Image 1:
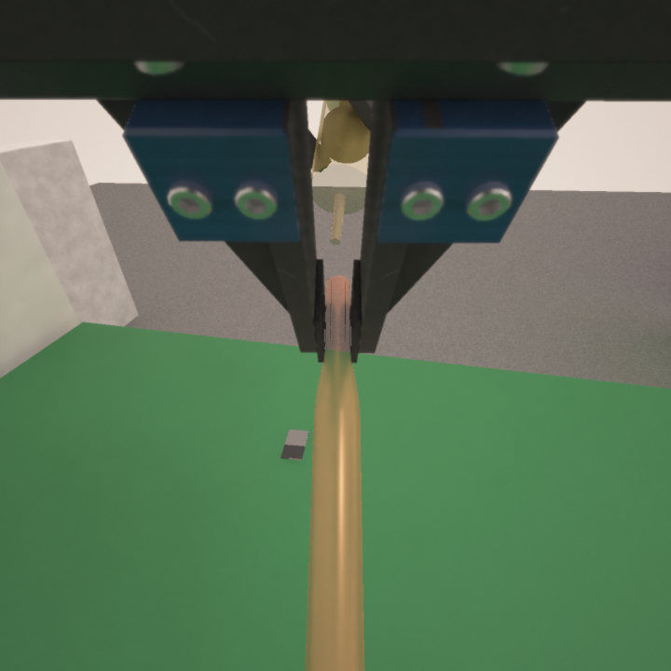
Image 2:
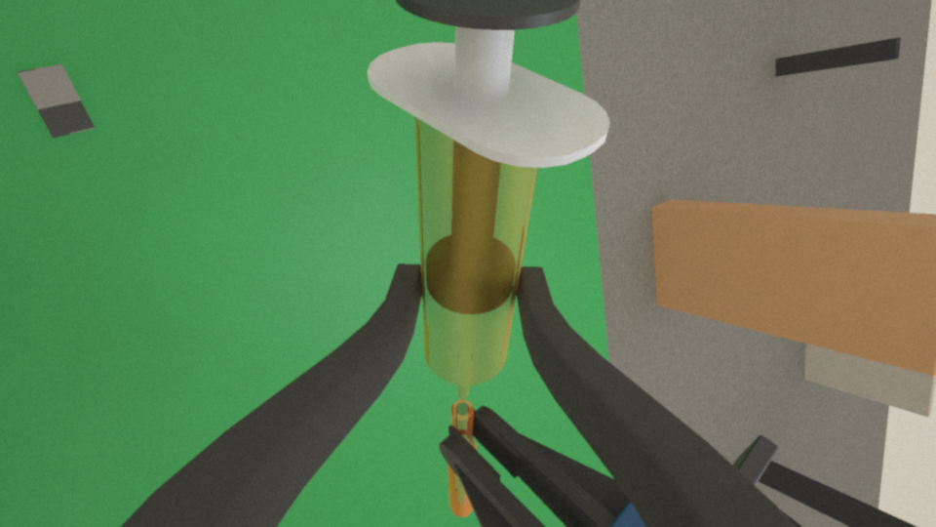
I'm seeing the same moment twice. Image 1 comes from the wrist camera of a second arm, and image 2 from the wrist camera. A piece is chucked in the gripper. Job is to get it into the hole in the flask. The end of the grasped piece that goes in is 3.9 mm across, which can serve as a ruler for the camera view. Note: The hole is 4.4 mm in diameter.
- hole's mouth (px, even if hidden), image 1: (338, 281)
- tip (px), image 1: (335, 241)
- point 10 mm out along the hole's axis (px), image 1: (338, 254)
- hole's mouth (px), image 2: (462, 408)
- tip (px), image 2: (462, 393)
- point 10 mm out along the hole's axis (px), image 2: (462, 394)
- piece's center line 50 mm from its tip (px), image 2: (470, 274)
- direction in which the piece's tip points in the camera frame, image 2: [-0.04, 0.71, 0.70]
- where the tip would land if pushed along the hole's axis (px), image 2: (462, 413)
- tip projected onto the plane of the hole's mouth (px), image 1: (334, 279)
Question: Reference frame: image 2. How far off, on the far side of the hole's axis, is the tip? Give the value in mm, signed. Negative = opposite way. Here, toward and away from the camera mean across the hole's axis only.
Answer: -1.7
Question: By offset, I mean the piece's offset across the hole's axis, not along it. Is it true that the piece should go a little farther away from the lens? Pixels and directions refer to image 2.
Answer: Yes
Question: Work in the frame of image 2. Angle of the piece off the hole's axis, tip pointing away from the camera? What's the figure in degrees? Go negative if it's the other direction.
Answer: -4
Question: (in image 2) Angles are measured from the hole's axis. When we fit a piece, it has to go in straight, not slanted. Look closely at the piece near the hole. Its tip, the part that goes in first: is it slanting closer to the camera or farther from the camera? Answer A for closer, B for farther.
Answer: A
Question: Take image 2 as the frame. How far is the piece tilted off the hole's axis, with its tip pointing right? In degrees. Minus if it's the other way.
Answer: -2
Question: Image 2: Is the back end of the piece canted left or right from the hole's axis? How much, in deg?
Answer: right, 2°
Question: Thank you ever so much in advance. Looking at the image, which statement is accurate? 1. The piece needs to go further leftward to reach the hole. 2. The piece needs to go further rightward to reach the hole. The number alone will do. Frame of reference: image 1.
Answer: 2
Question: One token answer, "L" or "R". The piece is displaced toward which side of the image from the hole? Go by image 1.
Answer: L
